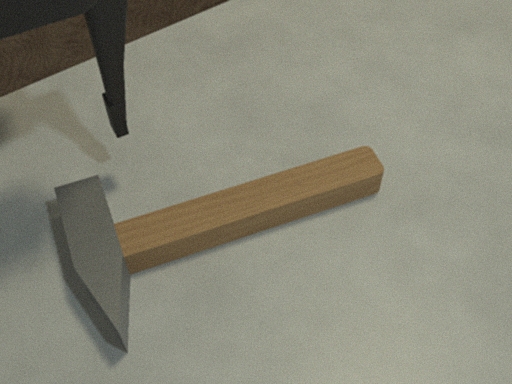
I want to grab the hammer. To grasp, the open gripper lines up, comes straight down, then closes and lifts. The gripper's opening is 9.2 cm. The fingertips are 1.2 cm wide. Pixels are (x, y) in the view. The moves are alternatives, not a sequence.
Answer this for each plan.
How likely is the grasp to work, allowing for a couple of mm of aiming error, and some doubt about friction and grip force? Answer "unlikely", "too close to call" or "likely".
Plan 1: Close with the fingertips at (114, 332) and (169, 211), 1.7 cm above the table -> unlikely
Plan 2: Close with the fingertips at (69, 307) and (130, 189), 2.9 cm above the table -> too close to call
